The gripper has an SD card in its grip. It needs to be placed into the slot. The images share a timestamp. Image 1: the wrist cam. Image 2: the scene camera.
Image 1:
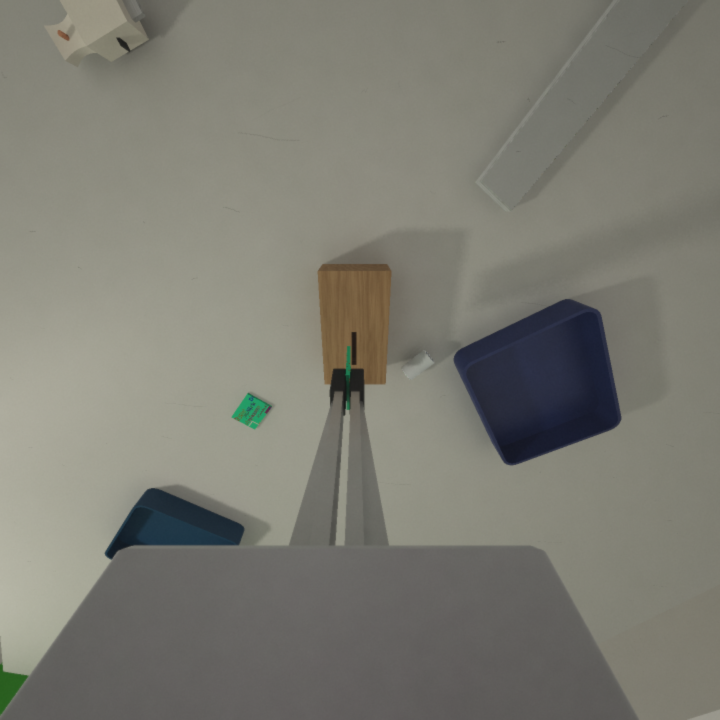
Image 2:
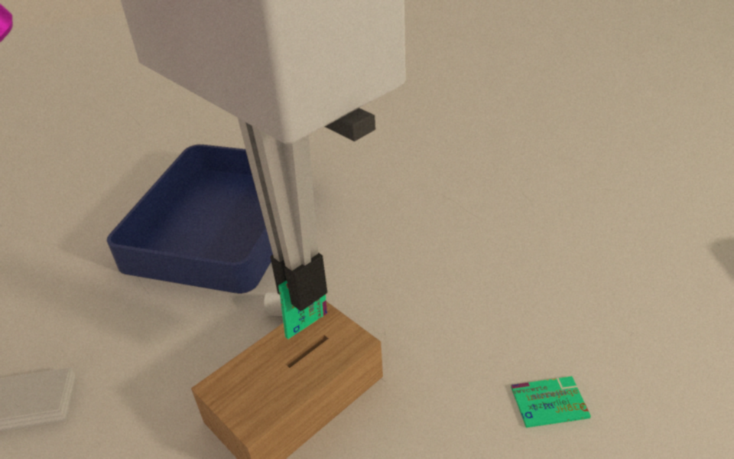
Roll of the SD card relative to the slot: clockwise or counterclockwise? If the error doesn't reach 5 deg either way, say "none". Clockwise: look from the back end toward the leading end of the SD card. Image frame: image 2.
none
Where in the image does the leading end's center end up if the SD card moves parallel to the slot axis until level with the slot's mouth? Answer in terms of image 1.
(349, 349)
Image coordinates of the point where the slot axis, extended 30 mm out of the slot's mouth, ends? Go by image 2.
(299, 309)
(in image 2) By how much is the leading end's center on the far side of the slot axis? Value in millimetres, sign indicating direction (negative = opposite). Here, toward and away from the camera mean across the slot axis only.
-2
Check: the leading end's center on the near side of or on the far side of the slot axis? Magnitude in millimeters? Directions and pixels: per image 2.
near side, 2 mm
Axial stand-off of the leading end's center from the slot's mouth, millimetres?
21 mm
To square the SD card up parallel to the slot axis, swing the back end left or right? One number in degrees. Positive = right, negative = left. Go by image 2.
-3
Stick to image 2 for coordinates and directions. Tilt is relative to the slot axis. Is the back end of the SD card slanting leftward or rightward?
It slants rightward.
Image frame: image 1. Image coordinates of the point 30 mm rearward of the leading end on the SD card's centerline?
(348, 390)
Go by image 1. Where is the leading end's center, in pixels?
(349, 362)
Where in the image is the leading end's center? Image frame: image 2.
(306, 325)
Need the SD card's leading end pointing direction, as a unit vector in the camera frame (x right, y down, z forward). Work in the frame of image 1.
[-0.01, -0.51, 0.86]
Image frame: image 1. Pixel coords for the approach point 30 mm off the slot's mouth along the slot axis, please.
(353, 369)
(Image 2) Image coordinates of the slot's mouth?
(307, 351)
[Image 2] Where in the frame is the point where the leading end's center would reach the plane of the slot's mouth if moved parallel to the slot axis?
(311, 354)
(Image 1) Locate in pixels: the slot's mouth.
(353, 348)
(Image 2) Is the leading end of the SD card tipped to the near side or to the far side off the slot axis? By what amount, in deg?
near side, 3 deg
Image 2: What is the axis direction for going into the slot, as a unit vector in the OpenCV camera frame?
[0.06, 0.77, 0.64]
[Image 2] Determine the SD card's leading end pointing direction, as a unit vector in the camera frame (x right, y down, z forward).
[0.02, 0.80, 0.60]
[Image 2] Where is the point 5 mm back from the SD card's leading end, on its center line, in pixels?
(305, 317)
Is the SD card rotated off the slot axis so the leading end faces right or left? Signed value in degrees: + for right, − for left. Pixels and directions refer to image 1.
-1
